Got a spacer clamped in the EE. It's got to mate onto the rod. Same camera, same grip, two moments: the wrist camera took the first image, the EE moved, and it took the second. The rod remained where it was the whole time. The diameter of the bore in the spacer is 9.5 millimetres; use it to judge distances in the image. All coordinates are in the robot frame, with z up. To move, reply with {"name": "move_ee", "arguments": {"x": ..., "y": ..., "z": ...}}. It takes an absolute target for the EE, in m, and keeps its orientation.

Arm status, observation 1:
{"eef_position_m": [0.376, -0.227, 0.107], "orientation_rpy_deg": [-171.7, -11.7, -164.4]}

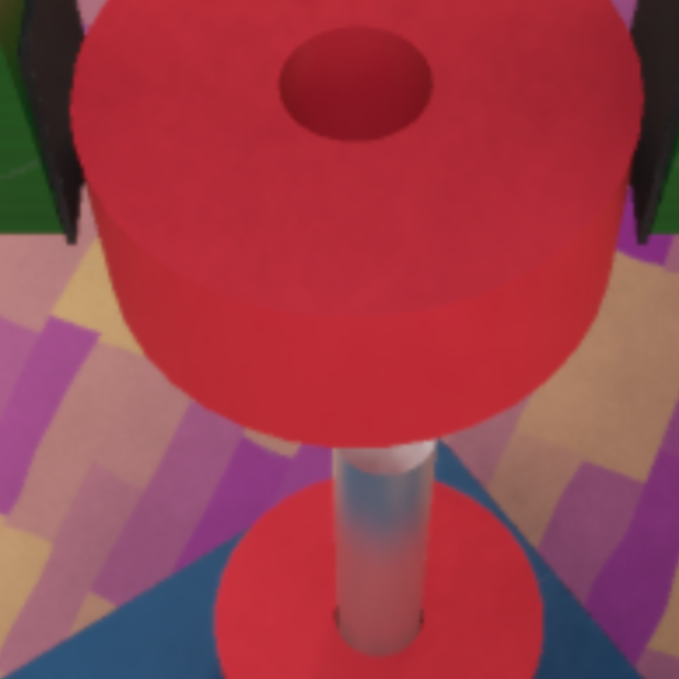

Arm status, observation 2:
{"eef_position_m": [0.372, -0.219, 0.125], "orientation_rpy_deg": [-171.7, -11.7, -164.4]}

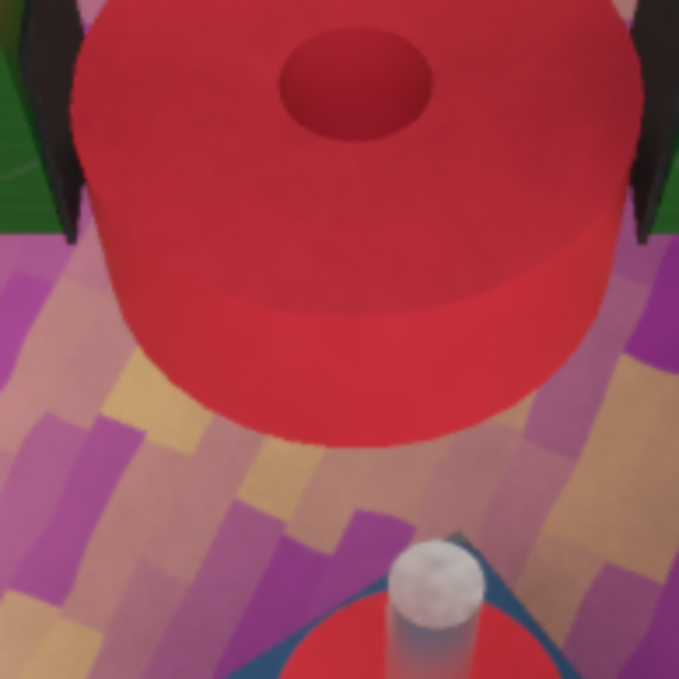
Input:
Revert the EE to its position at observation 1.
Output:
{"name": "move_ee", "arguments": {"x": 0.376, "y": -0.227, "z": 0.107}}
